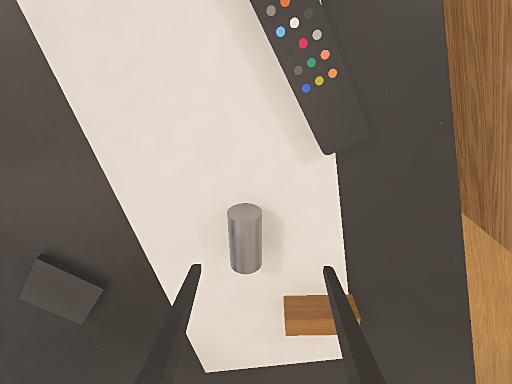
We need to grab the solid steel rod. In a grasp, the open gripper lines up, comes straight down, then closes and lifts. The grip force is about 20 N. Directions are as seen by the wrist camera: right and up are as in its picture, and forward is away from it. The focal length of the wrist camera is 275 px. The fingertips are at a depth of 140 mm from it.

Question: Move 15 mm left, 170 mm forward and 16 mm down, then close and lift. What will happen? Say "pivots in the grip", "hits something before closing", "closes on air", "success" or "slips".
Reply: success

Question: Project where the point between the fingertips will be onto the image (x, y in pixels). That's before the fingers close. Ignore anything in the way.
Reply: (245, 240)

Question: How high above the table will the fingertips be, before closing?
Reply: 19 mm

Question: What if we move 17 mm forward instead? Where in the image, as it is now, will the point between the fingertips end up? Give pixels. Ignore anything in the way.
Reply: (261, 259)

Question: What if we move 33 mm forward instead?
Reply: (260, 253)

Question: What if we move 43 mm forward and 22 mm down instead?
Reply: (260, 284)

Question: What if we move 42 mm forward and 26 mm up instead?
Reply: (260, 211)

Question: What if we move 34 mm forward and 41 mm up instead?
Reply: (260, 187)

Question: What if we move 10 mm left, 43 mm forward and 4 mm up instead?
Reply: (245, 244)

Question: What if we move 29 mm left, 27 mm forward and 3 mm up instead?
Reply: (212, 250)
